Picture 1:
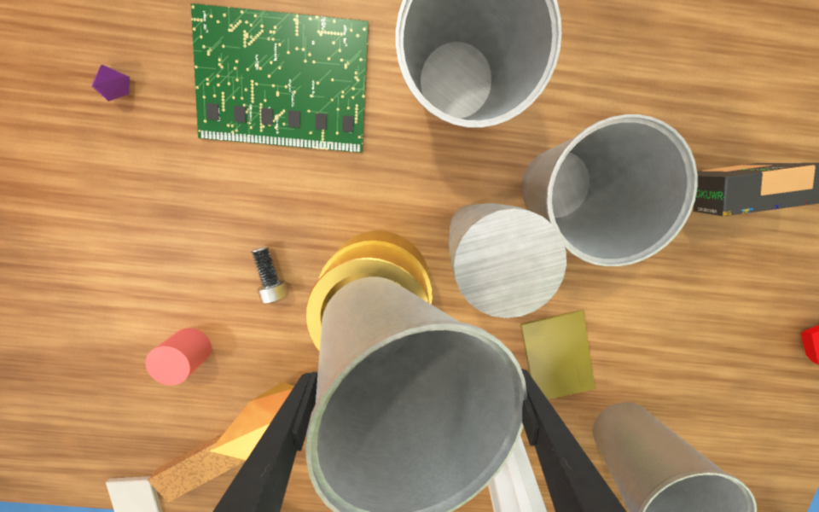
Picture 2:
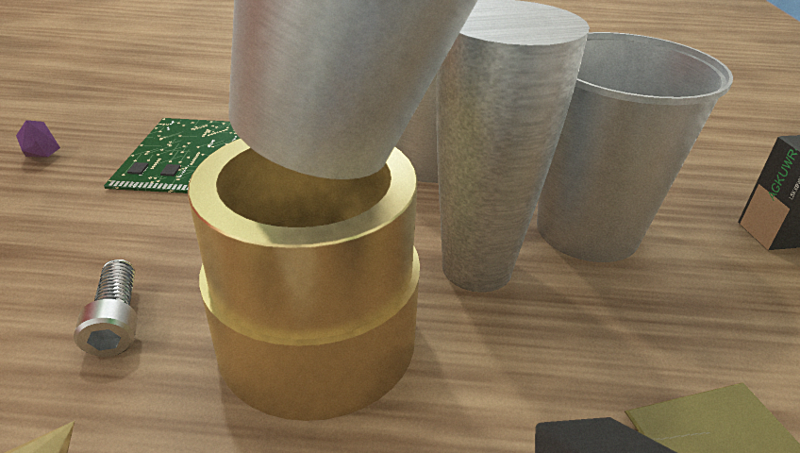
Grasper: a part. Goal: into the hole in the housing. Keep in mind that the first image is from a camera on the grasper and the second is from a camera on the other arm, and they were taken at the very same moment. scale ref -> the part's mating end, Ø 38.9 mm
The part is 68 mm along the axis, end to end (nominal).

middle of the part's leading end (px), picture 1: (370, 321)
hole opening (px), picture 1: (368, 319)
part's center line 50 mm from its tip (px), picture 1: (406, 391)
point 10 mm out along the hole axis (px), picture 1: (365, 328)
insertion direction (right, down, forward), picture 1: [-0.02, -0.24, 0.97]
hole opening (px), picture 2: (305, 176)
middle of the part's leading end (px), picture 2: (311, 130)
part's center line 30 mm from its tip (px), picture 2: (347, 9)
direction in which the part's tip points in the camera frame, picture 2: [-0.34, 0.75, 0.57]
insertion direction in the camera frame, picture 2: [-0.03, 0.80, 0.59]
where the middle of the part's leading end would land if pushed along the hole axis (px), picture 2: (314, 169)
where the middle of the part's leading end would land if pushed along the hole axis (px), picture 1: (372, 311)
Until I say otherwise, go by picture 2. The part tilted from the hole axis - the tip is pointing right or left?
left
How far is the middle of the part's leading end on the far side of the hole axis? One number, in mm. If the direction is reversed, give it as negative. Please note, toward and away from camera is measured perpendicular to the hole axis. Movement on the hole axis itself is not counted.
+3
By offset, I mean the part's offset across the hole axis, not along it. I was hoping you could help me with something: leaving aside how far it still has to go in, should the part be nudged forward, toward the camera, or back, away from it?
forward
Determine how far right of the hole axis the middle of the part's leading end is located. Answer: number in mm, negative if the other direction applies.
+2
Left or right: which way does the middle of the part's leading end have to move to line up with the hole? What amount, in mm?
left, 2 mm
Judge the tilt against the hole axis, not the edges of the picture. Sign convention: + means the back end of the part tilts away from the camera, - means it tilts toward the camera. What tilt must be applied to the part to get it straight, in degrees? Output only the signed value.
+4
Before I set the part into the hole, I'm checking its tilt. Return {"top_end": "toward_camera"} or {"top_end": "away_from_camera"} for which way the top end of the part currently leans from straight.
{"top_end": "toward_camera"}
